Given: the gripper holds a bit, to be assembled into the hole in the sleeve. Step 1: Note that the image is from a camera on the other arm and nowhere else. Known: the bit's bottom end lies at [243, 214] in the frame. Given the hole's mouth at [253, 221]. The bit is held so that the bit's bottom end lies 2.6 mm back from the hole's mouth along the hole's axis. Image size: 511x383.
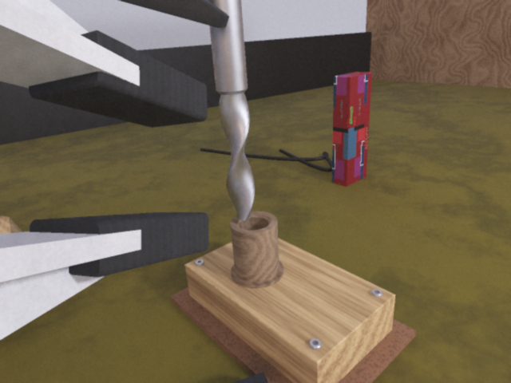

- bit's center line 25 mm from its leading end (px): [238, 162]
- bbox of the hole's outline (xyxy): [238, 214, 268, 228]
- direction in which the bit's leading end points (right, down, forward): [0.07, 0.92, 0.40]
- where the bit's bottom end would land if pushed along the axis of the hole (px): [243, 219]
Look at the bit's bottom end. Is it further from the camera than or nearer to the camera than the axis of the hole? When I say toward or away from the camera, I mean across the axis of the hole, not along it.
further
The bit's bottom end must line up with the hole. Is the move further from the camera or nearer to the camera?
nearer
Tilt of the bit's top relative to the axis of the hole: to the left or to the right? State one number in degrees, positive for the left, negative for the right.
0
